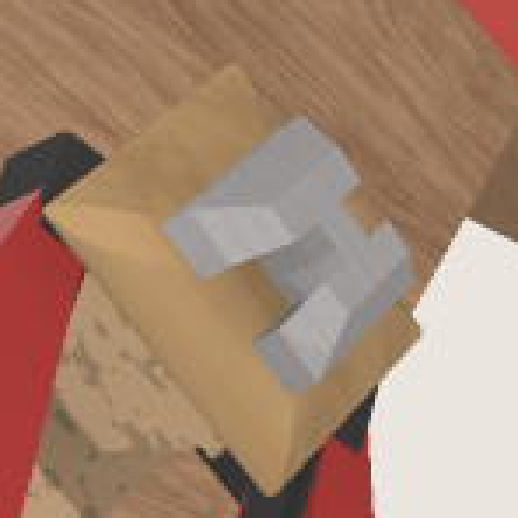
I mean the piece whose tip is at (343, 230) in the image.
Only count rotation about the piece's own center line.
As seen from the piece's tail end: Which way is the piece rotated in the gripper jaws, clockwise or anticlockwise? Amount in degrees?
25° anticlockwise
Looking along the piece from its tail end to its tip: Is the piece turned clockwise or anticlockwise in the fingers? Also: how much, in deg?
25° anticlockwise
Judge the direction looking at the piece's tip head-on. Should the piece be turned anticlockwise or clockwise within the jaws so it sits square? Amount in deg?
25° anticlockwise
